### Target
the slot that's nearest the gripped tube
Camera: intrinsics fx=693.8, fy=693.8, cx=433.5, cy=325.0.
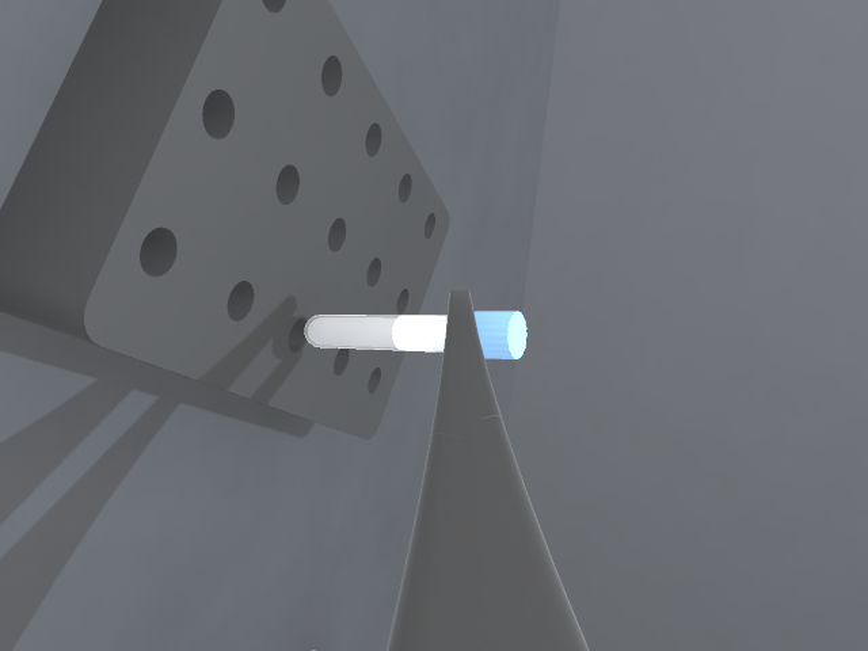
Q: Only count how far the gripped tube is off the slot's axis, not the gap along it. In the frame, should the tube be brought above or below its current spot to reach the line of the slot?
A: Below

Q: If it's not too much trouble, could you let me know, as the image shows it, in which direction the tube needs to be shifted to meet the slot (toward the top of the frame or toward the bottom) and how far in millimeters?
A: Toward the bottom of the frame, 2.0 mm

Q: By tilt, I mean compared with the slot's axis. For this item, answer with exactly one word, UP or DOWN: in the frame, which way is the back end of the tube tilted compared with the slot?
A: UP

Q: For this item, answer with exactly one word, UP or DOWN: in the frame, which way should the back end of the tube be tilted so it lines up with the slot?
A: DOWN

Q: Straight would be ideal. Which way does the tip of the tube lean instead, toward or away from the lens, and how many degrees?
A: Away from the lens, 12°
